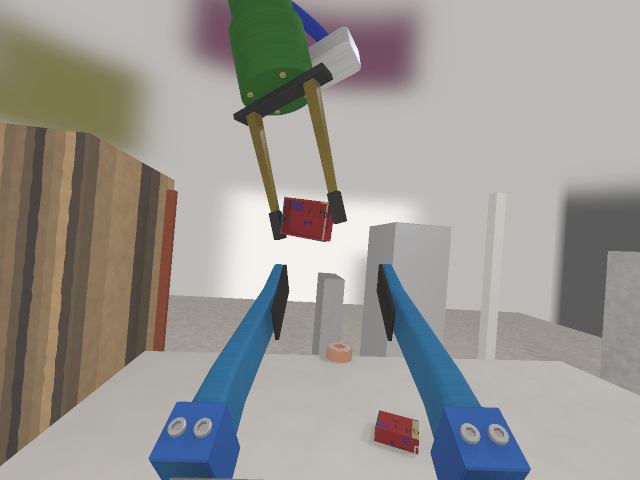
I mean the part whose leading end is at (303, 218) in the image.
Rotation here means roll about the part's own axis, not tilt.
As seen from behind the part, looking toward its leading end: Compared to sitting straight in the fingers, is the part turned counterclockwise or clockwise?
counterclockwise
